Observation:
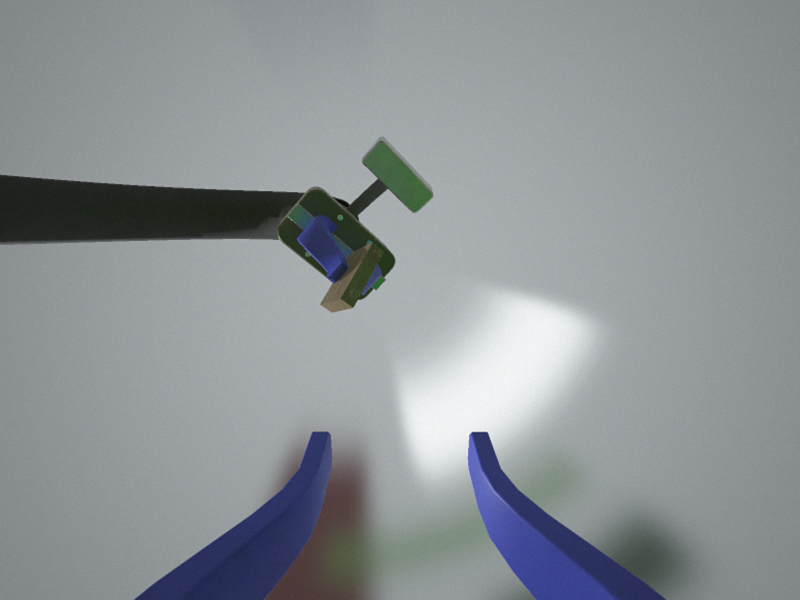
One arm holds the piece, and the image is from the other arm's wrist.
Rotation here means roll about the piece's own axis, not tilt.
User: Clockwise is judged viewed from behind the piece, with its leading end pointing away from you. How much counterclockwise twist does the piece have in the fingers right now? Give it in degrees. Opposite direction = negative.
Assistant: -3
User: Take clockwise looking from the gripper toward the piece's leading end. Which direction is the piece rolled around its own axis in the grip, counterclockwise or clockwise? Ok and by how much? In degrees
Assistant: Clockwise, 3°
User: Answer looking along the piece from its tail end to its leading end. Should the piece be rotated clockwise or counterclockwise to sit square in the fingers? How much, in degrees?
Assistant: Counterclockwise, 3°
